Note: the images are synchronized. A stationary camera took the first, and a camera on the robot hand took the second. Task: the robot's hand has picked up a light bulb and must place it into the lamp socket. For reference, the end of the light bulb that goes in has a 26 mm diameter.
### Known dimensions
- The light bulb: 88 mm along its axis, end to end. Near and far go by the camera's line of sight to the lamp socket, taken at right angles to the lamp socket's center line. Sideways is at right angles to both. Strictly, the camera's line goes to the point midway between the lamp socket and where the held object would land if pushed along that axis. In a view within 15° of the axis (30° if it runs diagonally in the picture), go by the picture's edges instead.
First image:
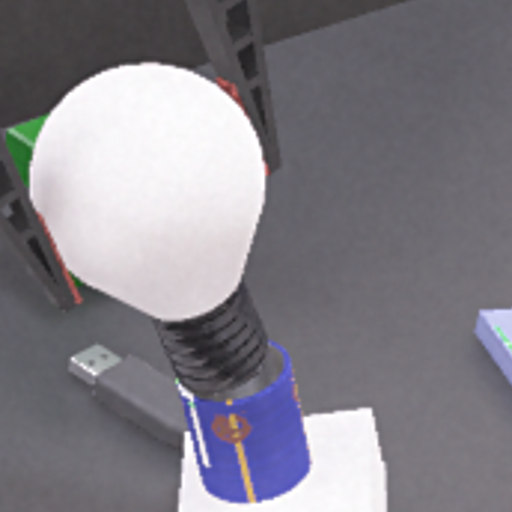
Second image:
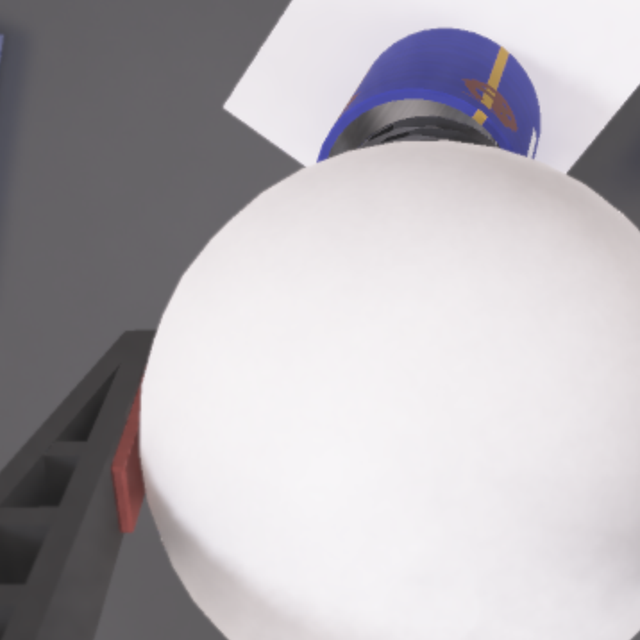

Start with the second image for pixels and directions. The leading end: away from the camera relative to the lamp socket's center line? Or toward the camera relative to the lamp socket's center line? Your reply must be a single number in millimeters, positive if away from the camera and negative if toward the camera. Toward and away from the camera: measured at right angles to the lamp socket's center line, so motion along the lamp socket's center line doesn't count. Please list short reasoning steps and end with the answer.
The second image: leading end at [428, 201], lamp socket at [417, 193]
The first image: leading end at [224, 363], lamp socket at [233, 370]
Let g be the gap along the axis, d the offset away from the second image's camera, and s the offset to the right in the second image
s ≈ 1.8 mm
In the second image it looks 0.4 mm out along the axis: 0.38 g + 0.92 d - 0.01 s = 0.4
In the first image it looks 2.1 mm out along the axis: 0.83 g + 0.56 d - 0.04 s = 2.1
Solving: g = 3.2 mm, d = -0.9 mm
=> -0.9
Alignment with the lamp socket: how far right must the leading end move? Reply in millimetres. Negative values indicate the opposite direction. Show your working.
Leading end at [428, 201], lamp socket at [417, 193]
Gap along the axis ≈ 3.2 mm
Pushed straight in, it lands at [431, 193]
Its miss has a component of 12.7 px right
Scale that way ≈ 7.19 px/mm
Offset = 12.7 / 7.19 = 1.8 mm
=> -1.8
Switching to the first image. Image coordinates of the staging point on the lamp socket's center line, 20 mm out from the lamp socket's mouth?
[218, 306]
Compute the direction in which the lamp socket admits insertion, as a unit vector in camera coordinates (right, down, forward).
[0.25, 0.81, 0.54]
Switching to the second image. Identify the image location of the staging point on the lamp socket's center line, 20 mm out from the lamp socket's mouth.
[394, 249]
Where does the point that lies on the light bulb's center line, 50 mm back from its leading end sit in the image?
[429, 383]
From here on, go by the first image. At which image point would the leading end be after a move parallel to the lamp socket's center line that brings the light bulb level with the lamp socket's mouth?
[227, 373]
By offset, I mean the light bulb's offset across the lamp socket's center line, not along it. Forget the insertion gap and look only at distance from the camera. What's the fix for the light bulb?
Move it away from the camera.
